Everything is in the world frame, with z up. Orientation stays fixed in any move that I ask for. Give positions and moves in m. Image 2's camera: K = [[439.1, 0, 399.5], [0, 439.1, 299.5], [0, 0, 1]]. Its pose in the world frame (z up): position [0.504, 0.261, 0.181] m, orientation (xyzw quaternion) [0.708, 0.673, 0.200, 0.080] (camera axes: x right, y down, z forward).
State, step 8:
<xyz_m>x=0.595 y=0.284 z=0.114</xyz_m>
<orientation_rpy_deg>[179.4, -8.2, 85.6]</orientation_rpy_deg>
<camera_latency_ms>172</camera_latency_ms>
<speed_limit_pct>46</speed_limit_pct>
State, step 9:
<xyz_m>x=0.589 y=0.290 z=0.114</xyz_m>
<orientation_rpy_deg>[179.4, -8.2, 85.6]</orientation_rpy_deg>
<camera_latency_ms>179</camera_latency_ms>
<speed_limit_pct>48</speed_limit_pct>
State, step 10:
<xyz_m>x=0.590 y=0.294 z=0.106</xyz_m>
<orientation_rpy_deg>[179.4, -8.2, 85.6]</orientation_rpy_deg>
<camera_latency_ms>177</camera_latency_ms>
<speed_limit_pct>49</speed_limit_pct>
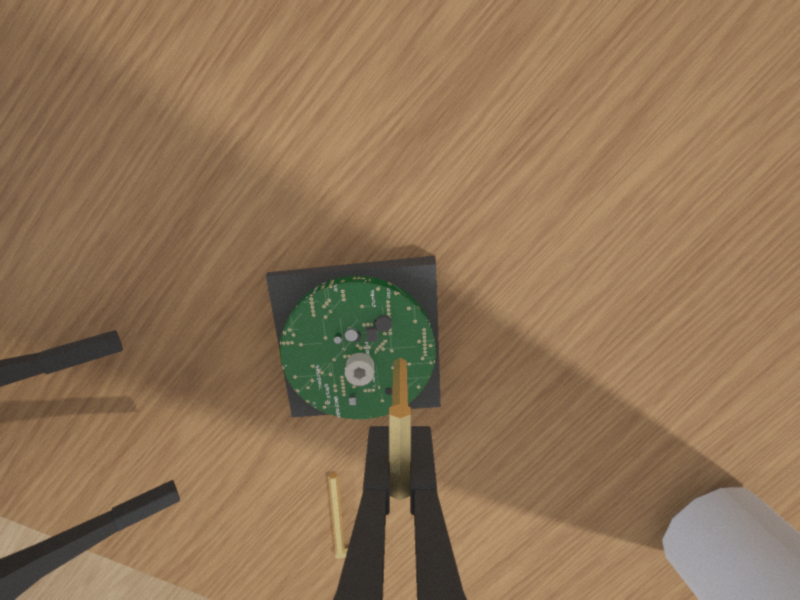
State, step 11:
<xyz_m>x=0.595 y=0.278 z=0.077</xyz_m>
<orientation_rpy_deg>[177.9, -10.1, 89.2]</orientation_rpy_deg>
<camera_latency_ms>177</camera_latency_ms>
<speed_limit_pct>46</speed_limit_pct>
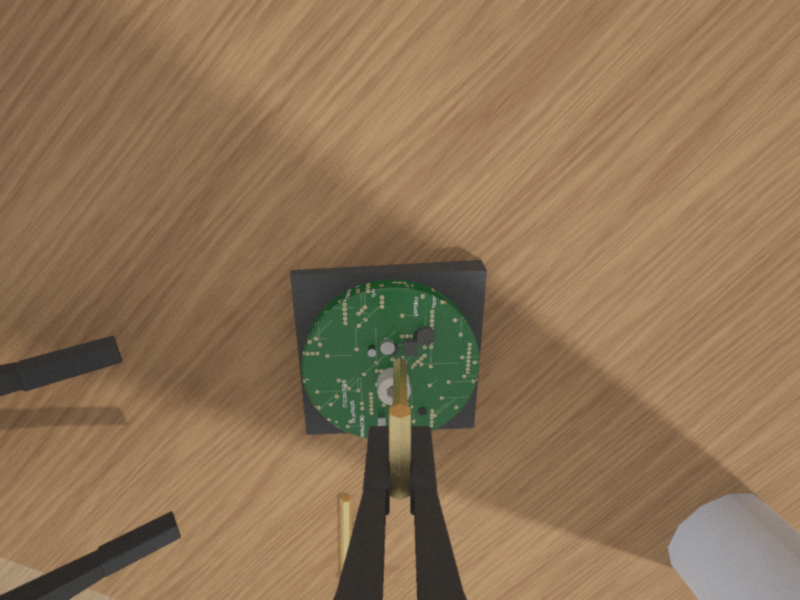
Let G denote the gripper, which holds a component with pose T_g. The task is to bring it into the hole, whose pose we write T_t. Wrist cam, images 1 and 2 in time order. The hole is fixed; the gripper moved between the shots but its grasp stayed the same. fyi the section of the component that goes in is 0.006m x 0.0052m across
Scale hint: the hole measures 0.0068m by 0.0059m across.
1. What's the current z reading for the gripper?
0.077

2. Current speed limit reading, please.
46%

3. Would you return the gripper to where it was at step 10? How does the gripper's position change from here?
x=-0.005 y=0.016 z=0.029

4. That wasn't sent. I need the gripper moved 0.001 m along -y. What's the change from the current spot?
x=0.000 y=-0.001 z=0.000

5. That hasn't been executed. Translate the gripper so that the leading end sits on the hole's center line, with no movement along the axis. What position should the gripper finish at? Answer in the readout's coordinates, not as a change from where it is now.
x=0.609 y=0.275 z=0.077
